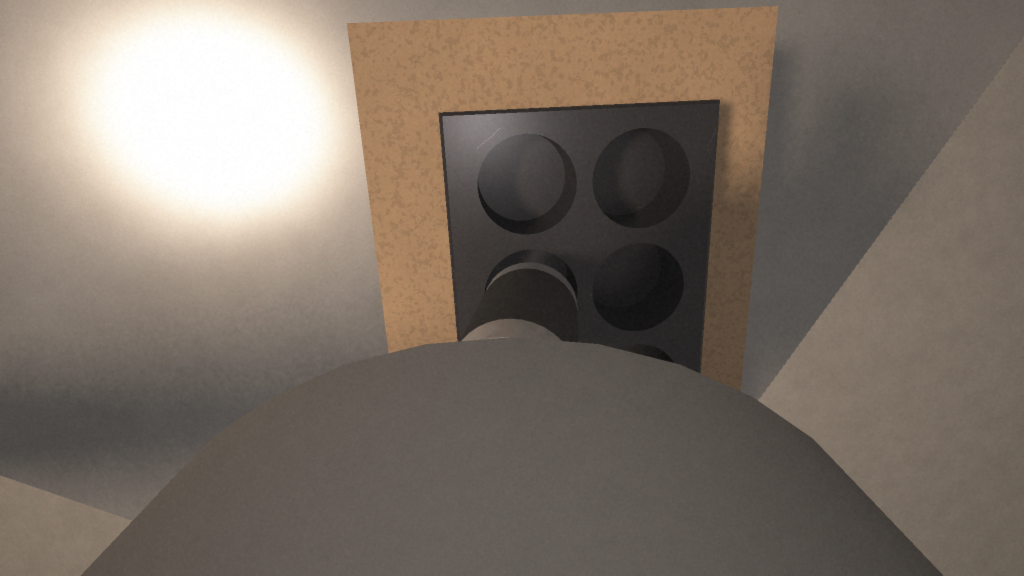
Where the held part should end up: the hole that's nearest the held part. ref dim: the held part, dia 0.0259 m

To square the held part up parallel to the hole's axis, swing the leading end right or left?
left
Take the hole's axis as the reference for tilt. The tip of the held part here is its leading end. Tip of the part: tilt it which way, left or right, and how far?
10° to the left
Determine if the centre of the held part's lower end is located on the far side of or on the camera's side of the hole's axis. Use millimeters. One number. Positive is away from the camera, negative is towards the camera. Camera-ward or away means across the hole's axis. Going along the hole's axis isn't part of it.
0
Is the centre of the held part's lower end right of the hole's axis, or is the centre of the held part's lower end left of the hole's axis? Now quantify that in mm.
left, 1 mm
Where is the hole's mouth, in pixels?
[531, 294]
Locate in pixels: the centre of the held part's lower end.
[530, 305]
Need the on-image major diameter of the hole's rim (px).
93 px
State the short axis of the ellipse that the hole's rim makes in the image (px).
88 px
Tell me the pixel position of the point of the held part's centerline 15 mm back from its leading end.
[525, 325]
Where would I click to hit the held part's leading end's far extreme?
[540, 340]
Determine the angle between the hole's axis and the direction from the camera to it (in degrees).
19 degrees
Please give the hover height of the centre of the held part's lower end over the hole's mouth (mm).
9 mm
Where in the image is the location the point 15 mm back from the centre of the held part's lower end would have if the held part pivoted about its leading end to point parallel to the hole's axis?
[536, 325]
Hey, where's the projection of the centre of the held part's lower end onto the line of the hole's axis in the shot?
[534, 305]
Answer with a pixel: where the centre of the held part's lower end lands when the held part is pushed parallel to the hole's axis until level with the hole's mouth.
[527, 294]
